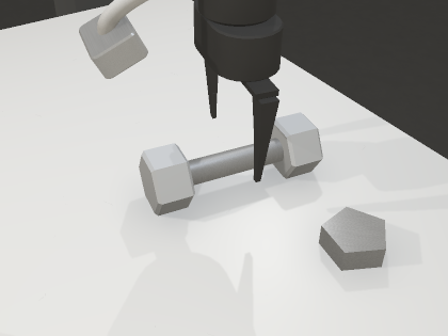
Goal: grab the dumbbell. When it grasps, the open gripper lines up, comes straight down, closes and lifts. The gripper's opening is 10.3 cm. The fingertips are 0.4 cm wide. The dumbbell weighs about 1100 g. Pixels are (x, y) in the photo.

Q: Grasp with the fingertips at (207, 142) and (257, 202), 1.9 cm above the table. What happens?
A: It's held firmly, and lifts cleanly.
